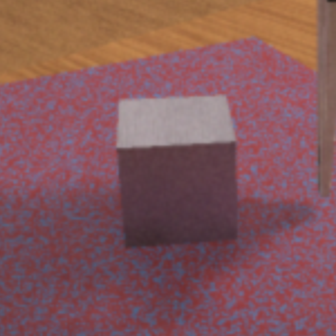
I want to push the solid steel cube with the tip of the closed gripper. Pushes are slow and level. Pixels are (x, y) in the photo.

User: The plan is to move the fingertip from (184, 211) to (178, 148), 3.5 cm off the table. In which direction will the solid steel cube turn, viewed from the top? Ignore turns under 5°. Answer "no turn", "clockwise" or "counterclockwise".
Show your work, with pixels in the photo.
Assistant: In the photo, it goes mostly up.
The center of mass is at (177, 168). Projected to the push's height, it's at (176, 141).
The push's line passes through the center of mass.
Pushing up, through the center of mass, slides it with almost no turn.
Answer: no turn
